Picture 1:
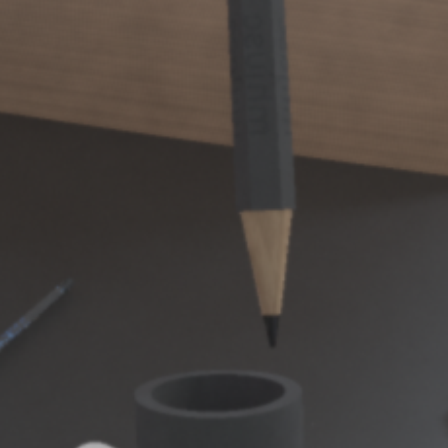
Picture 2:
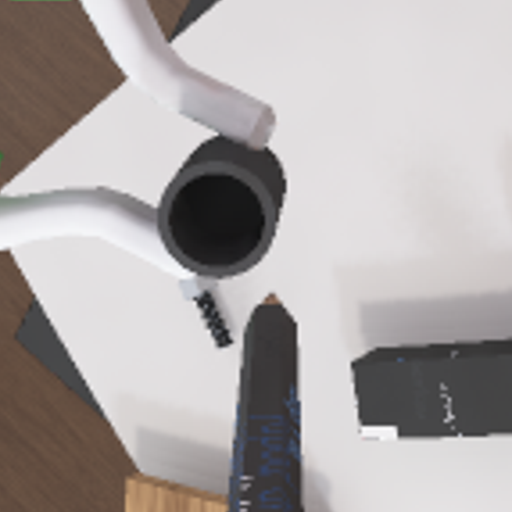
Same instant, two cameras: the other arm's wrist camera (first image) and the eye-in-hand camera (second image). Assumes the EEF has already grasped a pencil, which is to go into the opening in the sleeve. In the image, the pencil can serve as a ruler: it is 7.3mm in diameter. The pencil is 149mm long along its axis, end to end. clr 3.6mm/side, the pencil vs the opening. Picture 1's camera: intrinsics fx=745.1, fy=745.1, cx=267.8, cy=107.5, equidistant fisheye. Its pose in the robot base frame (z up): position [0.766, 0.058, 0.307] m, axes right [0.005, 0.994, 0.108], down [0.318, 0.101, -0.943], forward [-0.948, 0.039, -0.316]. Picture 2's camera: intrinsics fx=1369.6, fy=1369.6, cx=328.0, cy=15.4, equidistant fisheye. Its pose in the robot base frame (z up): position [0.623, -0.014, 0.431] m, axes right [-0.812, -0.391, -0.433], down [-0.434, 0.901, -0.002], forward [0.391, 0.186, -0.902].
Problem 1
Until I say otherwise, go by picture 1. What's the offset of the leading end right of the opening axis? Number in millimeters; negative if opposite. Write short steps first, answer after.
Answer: Leading end at (273, 347), opening at (217, 391)
Gap along the axis ≈ 2.0 mm
Pushed straight in, it lands at (273, 362)
Its miss has a component of 56.1 px right
Scale that way ≈ 8.62 px/mm
Offset = 56.1 / 8.62 = 6.5 mm
Answer: 6.5
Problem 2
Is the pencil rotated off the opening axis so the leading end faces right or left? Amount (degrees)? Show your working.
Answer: Leading end at (273, 347)
30 mm back along its center line: (261, 107)
If it were straight, that would be at (267, 105)
The difference has a component of 5.7 px left
At about 8.07 px/mm, that's 5.7 / 8.07 = 0.7 mm
Its back end leans asin(0.7 / 30) = 1° that way, so its leading end points right
Answer: 1 deg right
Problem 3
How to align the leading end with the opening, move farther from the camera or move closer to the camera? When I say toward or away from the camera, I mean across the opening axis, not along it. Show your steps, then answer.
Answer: Picture 1: leading end at (273, 347), opening at (217, 391)
Picture 2: leading end at (272, 294), opening at (216, 220)
Let g be the gap along the axis, d the offset away from picture 1's camera, and s the offset to the right in picture 1
s ≈ 6.5 mm
In picture 1 it looks 5.3 mm out along the axis: 0.96 g + 0.29 d - 0.01 s = 5.3
In picture 2 it looks 12.3 mm across the axis (right is positive): 1.0 d + 0.02 s = 12.3
Solving: g = 1.9 mm, d = 12.2 mm
Answer: Closer
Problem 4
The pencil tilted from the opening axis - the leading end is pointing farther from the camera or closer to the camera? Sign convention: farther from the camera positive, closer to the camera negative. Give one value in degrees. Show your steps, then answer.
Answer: If it were straight, the pencil would be seen about 77° from end-on
It's seen about 79° from end-on
Its back end leans 79 - 77 = 2° farther from the camera, so its leading end points closer to the camera
Answer: -2
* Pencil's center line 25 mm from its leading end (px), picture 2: (270, 342)
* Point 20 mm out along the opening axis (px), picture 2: (201, 251)
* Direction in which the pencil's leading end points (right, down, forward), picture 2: [-0.03, -0.06, 1.00]
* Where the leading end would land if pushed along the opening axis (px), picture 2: (272, 290)
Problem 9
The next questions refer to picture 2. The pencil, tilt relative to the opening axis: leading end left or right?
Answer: Left
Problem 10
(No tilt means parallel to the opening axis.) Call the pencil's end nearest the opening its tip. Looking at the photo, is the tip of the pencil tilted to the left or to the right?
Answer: To the left.
